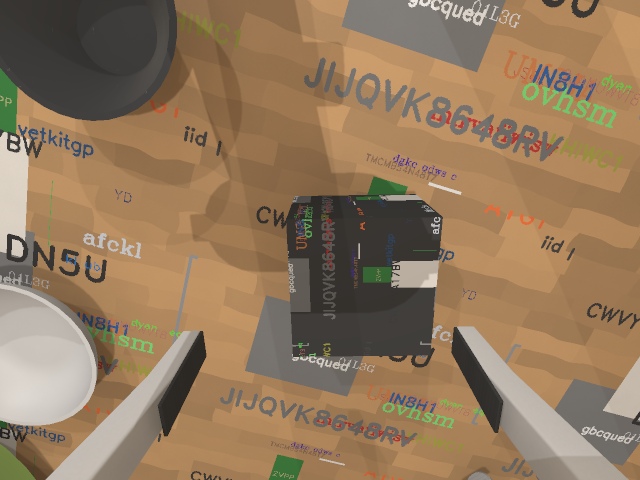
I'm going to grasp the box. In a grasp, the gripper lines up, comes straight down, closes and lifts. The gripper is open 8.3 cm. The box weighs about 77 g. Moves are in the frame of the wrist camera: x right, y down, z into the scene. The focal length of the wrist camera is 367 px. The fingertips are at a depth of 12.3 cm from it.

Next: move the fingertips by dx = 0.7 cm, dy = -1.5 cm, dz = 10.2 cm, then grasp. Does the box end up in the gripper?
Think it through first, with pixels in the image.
Open fingertips: [268, 273] and [403, 270]
Their height above the table: 1.4 cm
Way in: a finger hits the box at [420, 292].
Answer: No
